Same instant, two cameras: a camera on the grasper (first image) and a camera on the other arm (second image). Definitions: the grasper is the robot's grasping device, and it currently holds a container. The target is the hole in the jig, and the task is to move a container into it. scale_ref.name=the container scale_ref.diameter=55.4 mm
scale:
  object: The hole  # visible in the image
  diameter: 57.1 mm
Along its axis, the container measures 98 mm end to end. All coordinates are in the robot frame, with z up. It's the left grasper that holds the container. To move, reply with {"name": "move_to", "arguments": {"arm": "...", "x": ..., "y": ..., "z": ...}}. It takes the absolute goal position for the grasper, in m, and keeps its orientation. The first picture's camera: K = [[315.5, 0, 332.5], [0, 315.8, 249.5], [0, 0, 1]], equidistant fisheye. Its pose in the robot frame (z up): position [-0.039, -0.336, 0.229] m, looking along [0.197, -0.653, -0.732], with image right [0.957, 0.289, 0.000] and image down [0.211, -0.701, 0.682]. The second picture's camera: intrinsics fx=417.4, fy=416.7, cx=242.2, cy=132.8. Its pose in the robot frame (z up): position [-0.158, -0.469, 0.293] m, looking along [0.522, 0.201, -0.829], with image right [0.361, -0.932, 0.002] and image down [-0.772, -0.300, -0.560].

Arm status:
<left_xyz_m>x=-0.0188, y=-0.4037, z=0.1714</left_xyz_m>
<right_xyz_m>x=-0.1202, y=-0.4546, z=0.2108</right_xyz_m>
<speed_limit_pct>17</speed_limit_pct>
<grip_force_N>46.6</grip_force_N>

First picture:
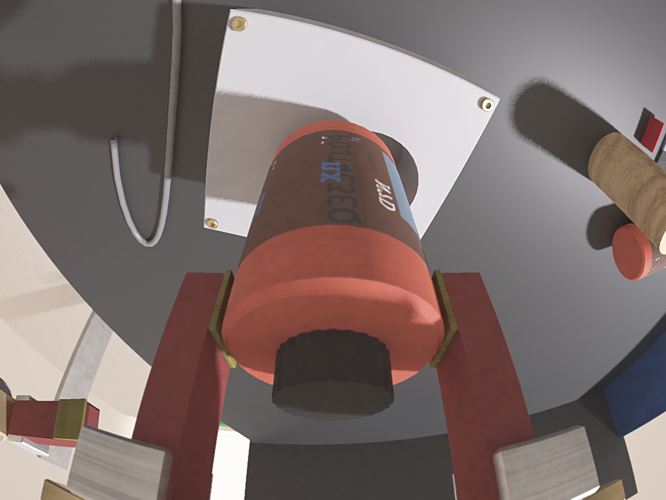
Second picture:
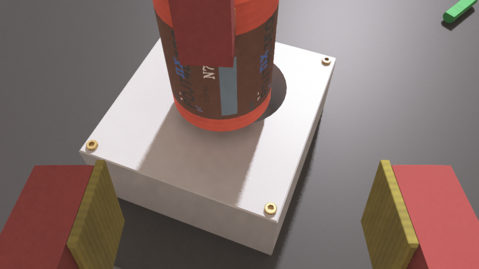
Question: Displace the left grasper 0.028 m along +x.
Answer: {"name": "move_to", "arguments": {"arm": "left", "x": 0.0092, "y": -0.4037, "z": 0.1714}}
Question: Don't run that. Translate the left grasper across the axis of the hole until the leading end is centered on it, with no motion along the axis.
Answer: {"name": "move_to", "arguments": {"arm": "left", "x": -0.0036, "y": -0.4085, "z": 0.1714}}
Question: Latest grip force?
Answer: 46.6 N
